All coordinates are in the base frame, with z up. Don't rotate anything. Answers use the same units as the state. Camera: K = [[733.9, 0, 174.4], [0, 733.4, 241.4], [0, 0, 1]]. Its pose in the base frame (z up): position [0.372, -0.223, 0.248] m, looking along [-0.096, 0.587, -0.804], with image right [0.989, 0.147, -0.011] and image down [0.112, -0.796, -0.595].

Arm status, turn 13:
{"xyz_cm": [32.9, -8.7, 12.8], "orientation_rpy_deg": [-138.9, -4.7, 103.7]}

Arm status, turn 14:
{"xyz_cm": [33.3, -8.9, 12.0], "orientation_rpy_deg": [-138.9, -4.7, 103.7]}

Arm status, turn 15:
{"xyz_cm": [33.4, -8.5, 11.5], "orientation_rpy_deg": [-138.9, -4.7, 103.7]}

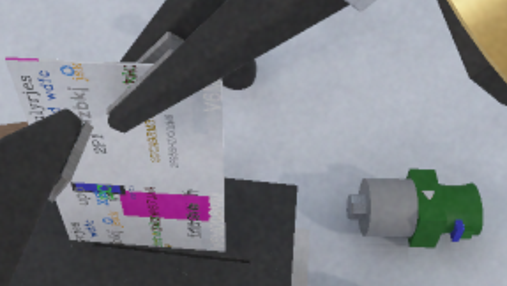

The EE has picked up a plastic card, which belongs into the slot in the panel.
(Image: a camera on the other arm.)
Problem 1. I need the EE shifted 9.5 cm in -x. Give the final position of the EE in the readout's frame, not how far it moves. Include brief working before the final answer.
Now at [33.4, -8.5, 11.5]
Move by [-9.5, 0.0, 0.0]
x: 33.4 - 9.5 = 23.9
y: -8.5 + 0.0 = -8.5
z: 11.5 + 0.0 = 11.5
Final answer: [23.9, -8.5, 11.5]
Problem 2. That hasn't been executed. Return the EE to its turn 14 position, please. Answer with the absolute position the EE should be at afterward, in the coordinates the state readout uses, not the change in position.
[33.3, -8.9, 12.0]
